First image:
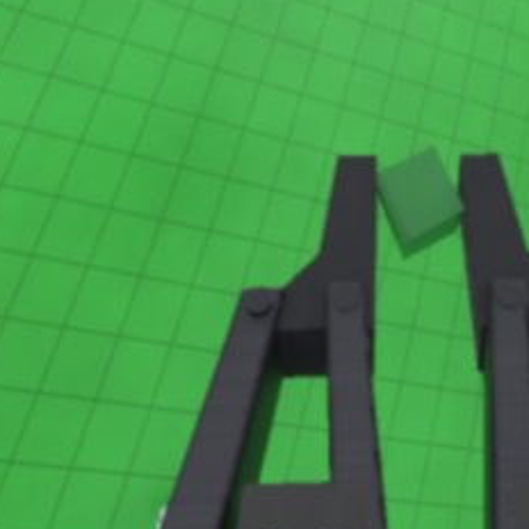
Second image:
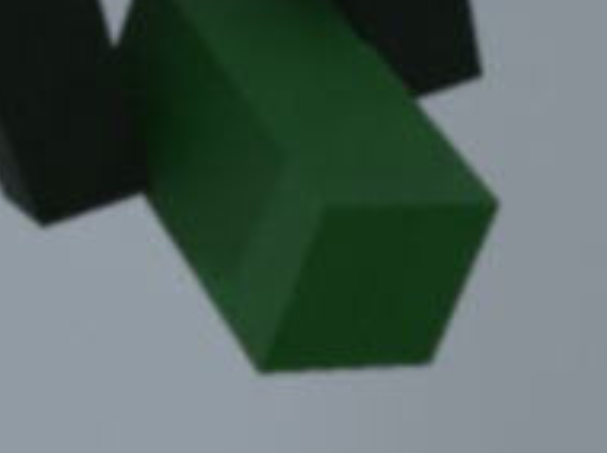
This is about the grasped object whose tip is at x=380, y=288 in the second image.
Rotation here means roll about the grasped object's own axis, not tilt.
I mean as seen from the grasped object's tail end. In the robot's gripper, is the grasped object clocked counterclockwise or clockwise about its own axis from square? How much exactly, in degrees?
Counterclockwise, 24°
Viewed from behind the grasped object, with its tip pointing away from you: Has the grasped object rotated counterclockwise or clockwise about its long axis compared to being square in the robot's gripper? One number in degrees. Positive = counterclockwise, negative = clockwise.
24
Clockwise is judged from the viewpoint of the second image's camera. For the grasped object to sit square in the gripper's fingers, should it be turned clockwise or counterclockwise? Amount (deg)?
Counterclockwise, 24°
